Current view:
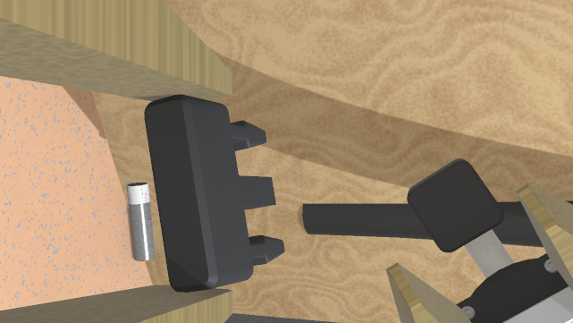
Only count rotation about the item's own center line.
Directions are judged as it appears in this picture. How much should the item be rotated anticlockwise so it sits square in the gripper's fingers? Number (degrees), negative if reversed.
-10
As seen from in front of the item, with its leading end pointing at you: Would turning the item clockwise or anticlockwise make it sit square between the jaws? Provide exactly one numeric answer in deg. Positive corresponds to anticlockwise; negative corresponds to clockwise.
10
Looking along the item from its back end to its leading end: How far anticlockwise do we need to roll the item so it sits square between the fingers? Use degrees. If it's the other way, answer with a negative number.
-10
